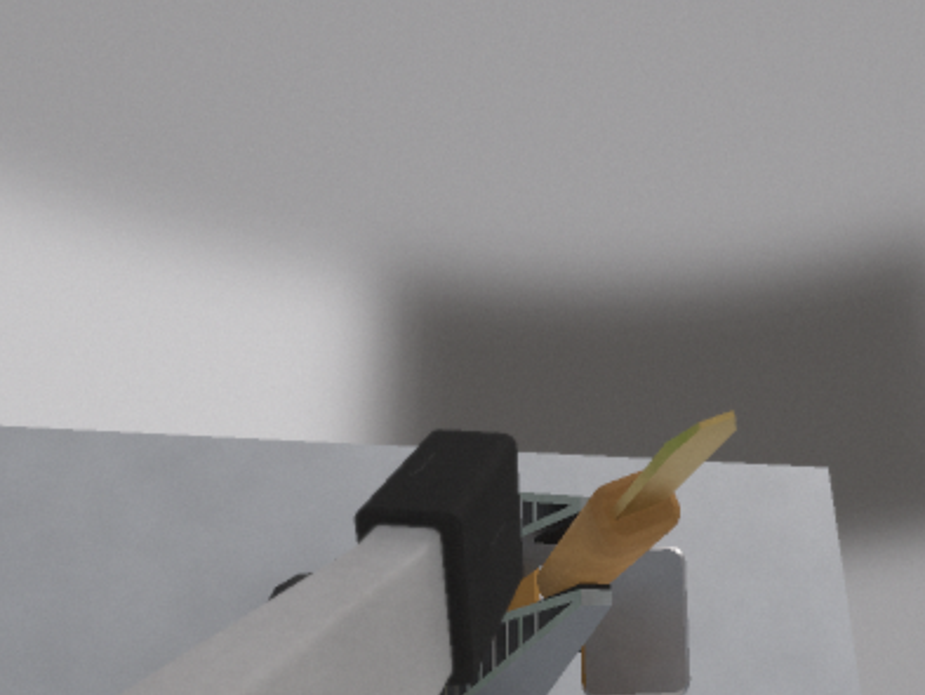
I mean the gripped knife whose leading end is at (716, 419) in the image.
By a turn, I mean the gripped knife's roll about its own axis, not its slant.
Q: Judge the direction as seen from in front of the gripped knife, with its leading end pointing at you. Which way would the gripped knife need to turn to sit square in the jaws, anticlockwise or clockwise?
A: clockwise
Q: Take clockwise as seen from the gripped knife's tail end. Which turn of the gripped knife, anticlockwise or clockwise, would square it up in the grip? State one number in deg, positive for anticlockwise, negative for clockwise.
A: 23
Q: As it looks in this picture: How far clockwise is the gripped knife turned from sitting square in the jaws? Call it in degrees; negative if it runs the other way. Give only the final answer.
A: -23
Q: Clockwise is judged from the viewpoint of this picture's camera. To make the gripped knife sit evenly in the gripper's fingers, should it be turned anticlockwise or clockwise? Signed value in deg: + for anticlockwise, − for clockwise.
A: -23
